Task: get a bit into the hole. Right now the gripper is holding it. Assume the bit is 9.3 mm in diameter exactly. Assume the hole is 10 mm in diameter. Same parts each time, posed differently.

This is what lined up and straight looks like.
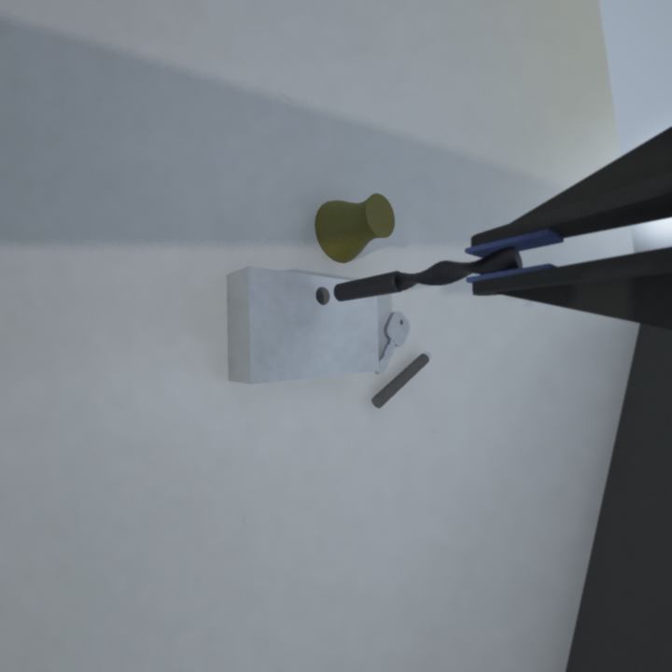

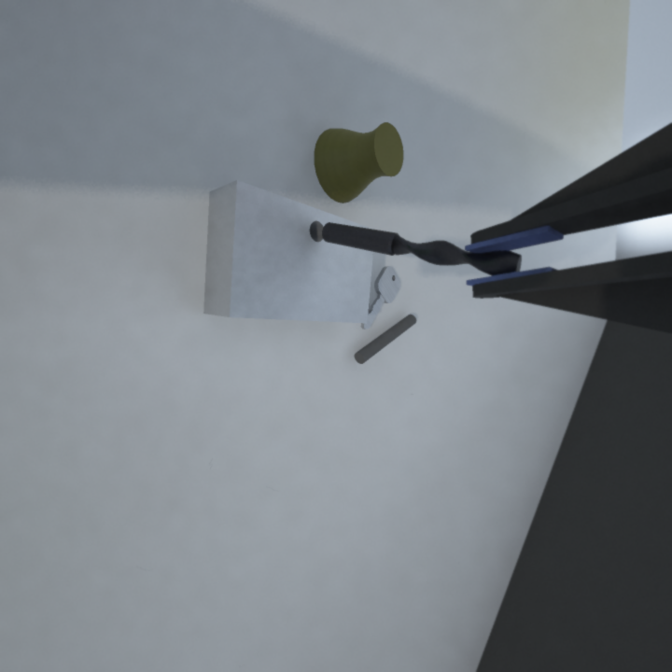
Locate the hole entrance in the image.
(317, 231)
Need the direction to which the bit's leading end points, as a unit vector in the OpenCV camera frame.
[-0.74, -0.31, 0.59]
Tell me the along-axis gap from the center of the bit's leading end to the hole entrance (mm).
5.4 mm

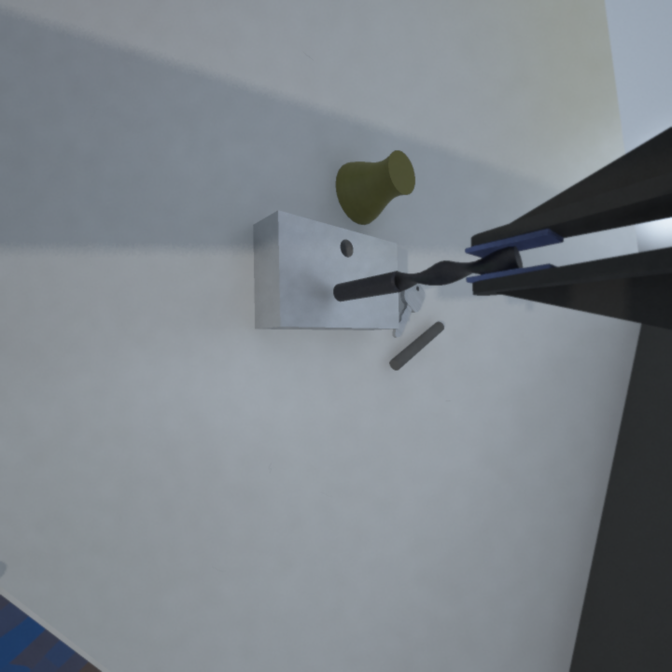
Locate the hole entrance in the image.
(346, 248)
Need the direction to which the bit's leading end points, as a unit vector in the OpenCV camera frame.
[-0.66, 0.03, 0.75]
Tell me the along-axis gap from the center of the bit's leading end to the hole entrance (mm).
5.5 mm

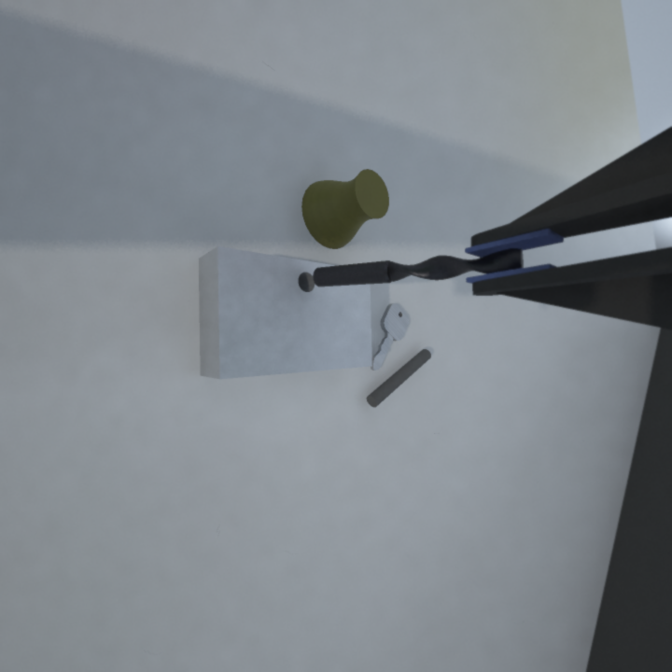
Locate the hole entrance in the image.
(306, 282)
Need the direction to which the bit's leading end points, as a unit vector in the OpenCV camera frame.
[-0.81, -0.04, 0.59]
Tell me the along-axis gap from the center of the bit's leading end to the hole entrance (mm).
6.3 mm

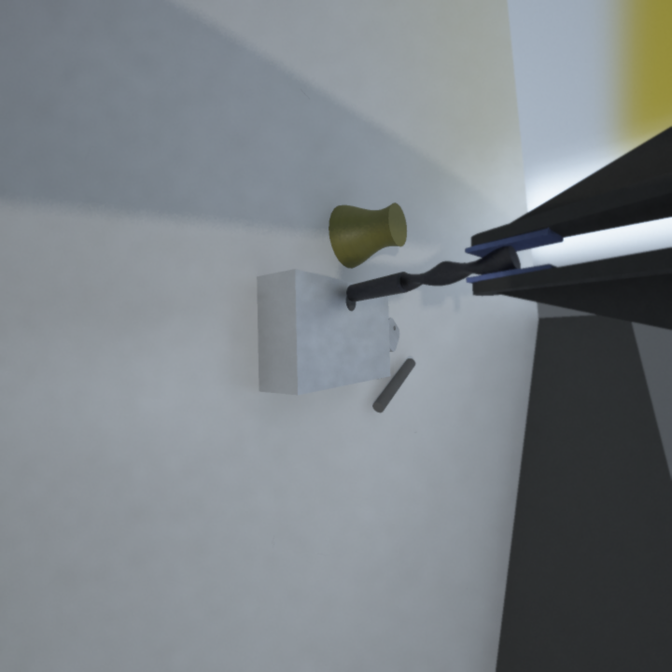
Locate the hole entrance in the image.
(351, 301)
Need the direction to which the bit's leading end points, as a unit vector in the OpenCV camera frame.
[-0.56, 0.03, 0.83]
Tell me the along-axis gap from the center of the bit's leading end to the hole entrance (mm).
1.4 mm

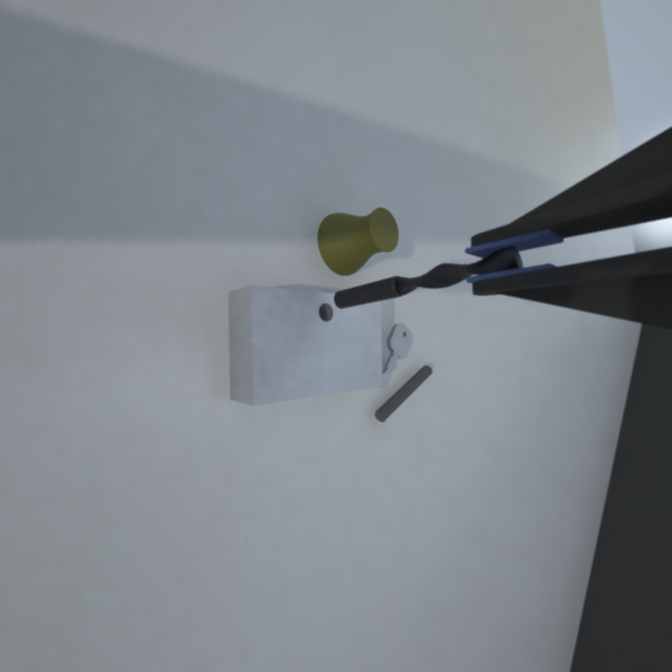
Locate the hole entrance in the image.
(326, 312)
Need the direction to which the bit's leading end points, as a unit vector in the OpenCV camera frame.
[-0.66, 0.08, 0.75]
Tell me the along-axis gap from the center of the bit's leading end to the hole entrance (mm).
10.3 mm

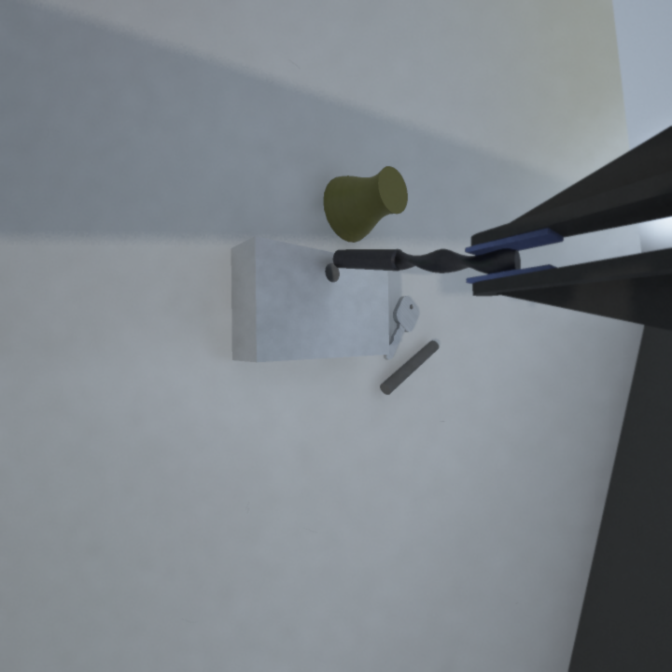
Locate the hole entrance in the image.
(332, 272)
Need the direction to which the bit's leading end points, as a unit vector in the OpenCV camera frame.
[-0.66, -0.18, 0.73]
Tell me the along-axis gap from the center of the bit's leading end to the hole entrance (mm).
3.6 mm

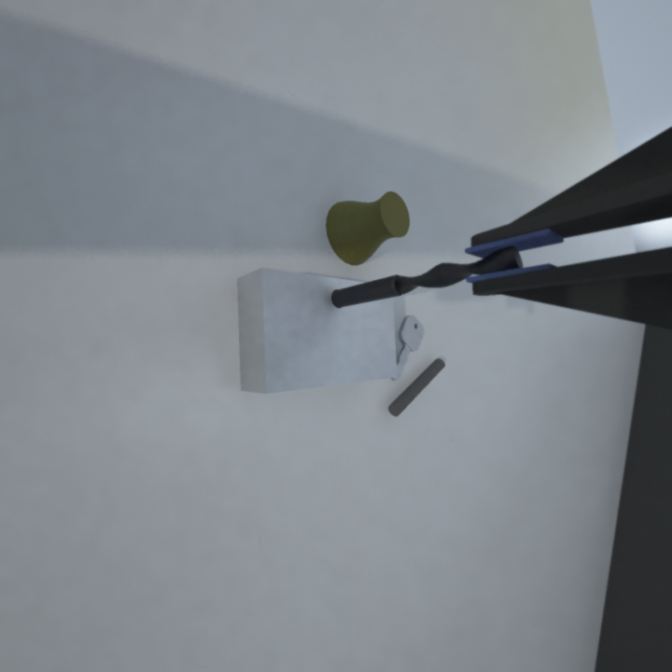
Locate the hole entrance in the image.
(338, 298)
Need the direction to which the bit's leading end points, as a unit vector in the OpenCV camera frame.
[-0.66, 0.07, 0.75]
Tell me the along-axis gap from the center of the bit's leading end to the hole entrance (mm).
0.5 mm
